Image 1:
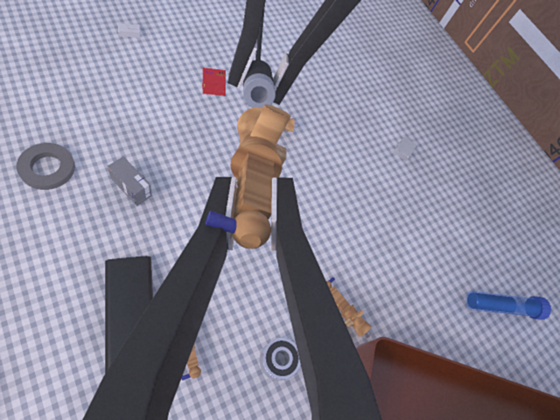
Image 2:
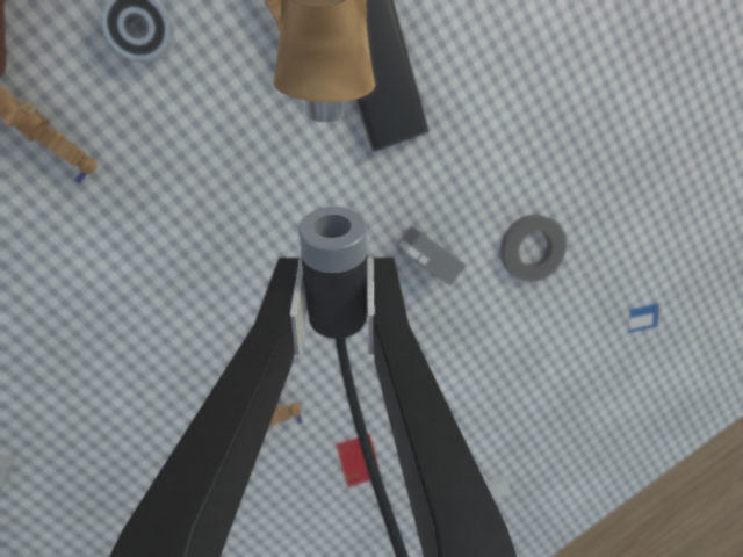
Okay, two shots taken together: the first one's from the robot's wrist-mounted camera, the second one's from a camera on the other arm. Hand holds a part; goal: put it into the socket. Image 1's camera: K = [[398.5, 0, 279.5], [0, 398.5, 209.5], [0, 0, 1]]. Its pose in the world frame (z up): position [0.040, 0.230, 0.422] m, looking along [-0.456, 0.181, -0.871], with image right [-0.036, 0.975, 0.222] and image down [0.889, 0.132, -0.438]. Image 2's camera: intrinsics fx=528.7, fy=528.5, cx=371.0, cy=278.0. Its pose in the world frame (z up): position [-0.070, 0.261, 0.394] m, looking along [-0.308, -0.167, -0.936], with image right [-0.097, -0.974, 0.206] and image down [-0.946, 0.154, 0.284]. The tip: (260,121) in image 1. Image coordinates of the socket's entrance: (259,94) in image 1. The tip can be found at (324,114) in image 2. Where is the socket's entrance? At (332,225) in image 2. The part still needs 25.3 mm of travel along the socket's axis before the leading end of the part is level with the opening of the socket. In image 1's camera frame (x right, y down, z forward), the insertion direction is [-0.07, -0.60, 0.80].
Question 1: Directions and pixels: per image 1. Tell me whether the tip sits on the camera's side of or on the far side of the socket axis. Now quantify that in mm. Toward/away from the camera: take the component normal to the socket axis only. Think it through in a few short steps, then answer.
Image 1: tip at (260,121), socket at (259,94)
Image 2: tip at (324,114), socket at (332,225)
Let g be the gap along the axis, d the offset away from image 1's camera, and s the offset to the right in image 1
s ≈ -0.5 mm
In image 1 it looks 10.7 mm out along the axis: 0.35 g + 0.94 d = 10.7
In image 2 it looks 21.1 mm out along the axis: 0.78 g + 0.57 d - 0.24 s = 21.1
Solving: g = 25.5 mm, d = 1.9 mm
Answer: Far side, 1.9 mm
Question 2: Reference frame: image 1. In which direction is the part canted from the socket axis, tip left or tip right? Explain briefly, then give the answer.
Tip at (260,121)
50 mm back along its center line: (254,191)
If it were straight, that would be at (264,185)
The difference has a component of 10.4 px left
At about 3.08 px/mm, that's 10.4 / 3.08 = 3.4 mm
Its tail end leans asin(3.4 / 50) = 4° that way, so its tip points right
Answer: Right
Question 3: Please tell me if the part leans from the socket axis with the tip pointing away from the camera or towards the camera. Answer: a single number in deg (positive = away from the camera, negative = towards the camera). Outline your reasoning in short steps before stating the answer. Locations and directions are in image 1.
If it were straight, the part would be seen about 24° from end-on
It's seen about 27° from end-on
Its tail end leans 27 - 24 = 3° away from the camera, so its tip points towards the camera
Answer: -3
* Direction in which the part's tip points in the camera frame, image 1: [0.00, -0.63, 0.78]
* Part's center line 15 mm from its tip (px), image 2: (323,29)
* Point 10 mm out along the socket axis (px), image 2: (330,187)
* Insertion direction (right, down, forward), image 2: [-0.01, 0.72, 0.70]
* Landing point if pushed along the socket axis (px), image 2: (331,220)
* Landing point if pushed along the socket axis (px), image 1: (258,98)
